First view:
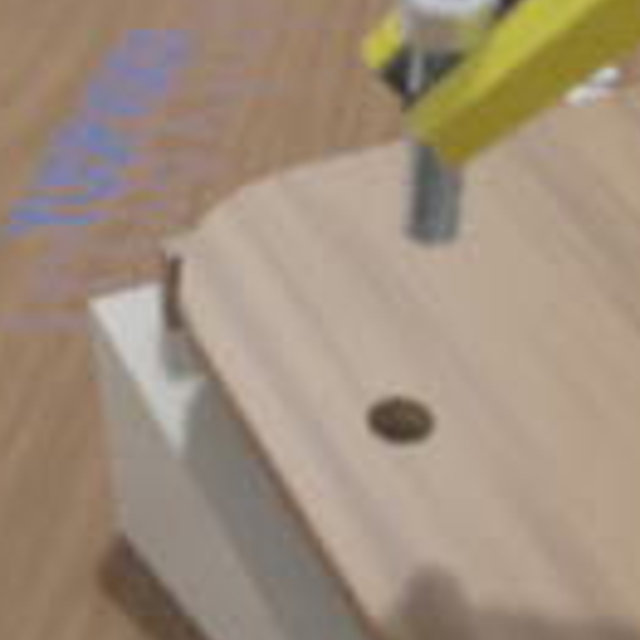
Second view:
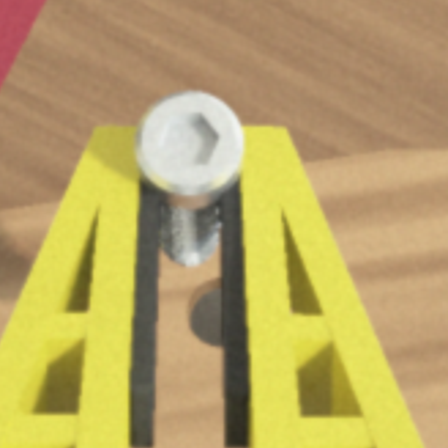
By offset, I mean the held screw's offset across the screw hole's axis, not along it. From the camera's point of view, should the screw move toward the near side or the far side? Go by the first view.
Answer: Toward the far side.
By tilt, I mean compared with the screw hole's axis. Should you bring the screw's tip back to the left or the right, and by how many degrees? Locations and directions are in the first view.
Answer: The left, 2°
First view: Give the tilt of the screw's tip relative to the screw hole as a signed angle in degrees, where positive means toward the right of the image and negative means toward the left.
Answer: +2°
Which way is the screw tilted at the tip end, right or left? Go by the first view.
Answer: Right
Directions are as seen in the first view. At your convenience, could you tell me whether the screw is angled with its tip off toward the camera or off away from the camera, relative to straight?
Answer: Toward
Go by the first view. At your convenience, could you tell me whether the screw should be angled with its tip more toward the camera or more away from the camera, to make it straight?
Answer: Away
